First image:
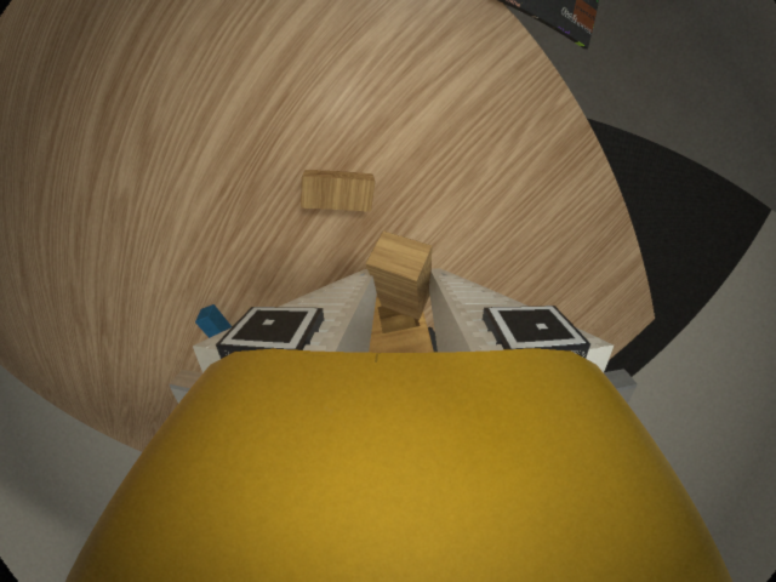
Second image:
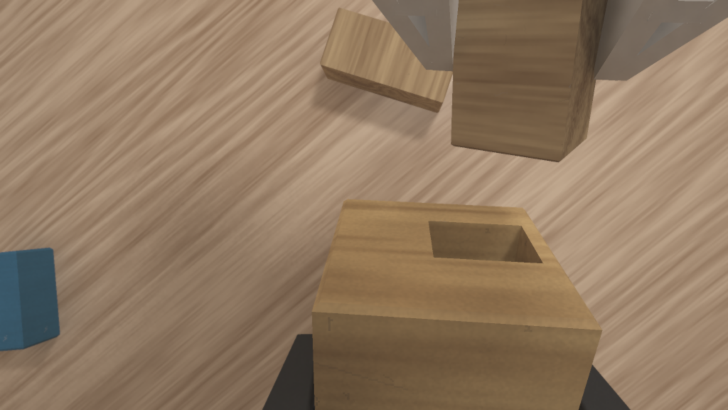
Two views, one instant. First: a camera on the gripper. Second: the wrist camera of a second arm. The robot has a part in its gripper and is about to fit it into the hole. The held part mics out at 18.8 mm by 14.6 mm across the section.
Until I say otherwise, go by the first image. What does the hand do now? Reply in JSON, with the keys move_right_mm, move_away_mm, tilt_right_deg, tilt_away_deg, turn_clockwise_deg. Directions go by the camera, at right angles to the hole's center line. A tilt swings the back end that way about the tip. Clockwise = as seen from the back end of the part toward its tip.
{"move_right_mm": -4.0, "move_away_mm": -1.0, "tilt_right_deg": 4, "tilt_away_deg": 1, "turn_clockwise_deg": -35}
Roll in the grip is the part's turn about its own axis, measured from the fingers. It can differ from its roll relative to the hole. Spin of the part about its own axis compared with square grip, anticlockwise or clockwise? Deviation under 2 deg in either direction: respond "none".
Clockwise
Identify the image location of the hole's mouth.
x=398, y=316
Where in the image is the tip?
x=406, y=299
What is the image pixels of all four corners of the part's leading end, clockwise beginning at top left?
x=394, y=280, x=429, y=293, x=418, y=319, x=382, y=305
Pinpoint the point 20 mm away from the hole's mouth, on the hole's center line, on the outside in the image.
x=397, y=301
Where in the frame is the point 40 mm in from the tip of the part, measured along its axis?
x=398, y=254
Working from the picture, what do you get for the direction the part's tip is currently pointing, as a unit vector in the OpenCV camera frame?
[0.10, 0.42, 0.90]
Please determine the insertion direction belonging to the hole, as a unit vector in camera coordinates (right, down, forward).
[0.03, 0.44, 0.90]
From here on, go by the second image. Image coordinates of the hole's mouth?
x=480, y=240
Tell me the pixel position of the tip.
x=518, y=143
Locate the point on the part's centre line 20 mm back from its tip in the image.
x=529, y=21
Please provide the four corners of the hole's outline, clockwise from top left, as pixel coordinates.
x=428, y=220, x=521, y=225, x=543, y=263, x=433, y=257
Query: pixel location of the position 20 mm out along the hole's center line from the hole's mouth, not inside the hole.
x=495, y=140
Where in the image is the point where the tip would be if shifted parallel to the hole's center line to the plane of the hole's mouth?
x=501, y=241
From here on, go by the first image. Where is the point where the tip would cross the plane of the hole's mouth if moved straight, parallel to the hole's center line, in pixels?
x=406, y=314
